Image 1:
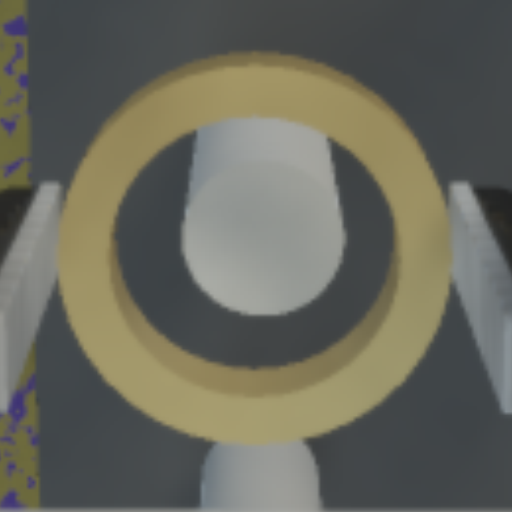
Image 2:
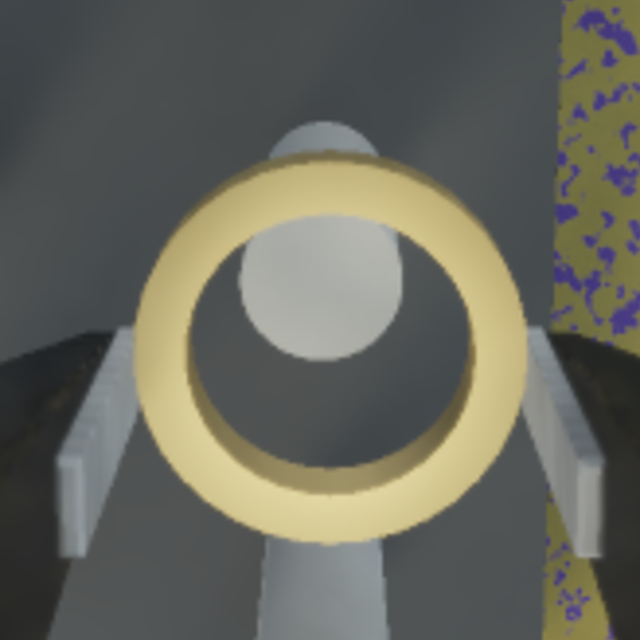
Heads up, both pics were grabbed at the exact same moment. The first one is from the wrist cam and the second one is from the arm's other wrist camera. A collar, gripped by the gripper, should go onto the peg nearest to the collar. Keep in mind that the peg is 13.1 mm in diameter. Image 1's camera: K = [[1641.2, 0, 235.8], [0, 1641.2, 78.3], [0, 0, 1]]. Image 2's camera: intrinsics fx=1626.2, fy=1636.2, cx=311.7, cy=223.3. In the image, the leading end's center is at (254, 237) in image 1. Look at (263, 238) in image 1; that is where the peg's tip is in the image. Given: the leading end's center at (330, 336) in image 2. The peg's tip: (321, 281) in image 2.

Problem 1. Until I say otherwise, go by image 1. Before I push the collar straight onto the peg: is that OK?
Yes. It's lined up and straight, so push it straight on.
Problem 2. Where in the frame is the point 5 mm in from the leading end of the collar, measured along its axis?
(254, 257)
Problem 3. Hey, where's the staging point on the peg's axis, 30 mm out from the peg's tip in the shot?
(265, 379)
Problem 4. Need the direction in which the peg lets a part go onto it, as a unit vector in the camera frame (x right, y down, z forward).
[0.01, -0.20, 0.98]
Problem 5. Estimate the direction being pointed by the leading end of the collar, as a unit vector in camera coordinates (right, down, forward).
[0.01, -0.19, 0.98]
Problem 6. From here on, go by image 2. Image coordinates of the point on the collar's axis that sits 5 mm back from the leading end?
(330, 354)
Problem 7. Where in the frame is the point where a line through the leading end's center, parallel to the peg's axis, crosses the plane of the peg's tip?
(330, 310)
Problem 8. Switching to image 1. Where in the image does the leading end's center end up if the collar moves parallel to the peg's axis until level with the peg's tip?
(254, 209)
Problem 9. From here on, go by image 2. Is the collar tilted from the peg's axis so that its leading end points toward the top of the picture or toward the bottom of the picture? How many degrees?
0.4 degrees up
